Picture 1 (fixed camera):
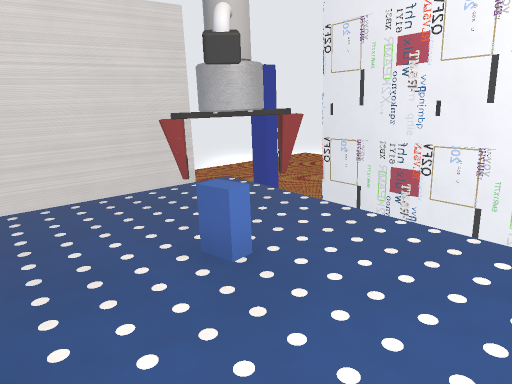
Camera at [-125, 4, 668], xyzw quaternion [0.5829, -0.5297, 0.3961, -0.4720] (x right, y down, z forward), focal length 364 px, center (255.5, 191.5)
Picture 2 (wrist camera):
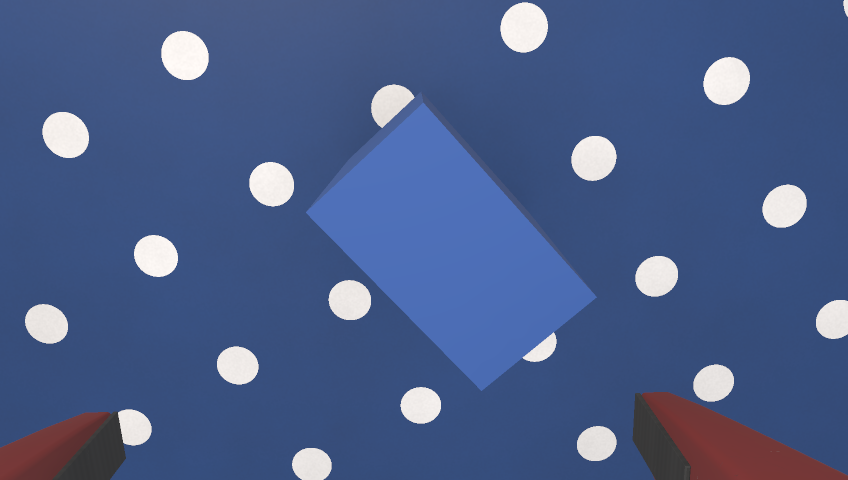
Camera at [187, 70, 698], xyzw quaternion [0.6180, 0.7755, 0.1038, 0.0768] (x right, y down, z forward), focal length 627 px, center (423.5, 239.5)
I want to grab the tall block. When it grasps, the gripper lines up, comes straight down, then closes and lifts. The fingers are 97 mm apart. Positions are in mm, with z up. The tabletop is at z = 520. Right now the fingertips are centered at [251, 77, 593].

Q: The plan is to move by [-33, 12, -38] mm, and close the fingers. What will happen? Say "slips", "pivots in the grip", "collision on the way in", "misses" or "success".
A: success

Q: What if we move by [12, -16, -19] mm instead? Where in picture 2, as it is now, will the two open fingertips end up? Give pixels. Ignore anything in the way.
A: [82, 417] and [518, 401]

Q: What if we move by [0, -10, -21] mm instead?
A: [118, 373] and [557, 357]

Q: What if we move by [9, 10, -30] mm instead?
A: [218, 404] and [620, 389]

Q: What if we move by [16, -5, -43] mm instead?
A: [169, 392] and [540, 379]

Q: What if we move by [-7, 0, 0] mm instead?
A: [126, 402] and [644, 384]

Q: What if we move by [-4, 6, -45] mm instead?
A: [228, 330] and [603, 316]

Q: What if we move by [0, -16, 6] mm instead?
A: [16, 438] and [559, 418]
